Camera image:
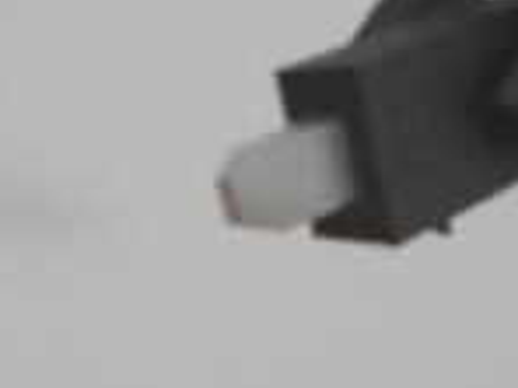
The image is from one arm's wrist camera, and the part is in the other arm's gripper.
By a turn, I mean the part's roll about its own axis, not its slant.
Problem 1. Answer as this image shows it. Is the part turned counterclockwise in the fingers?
Yes
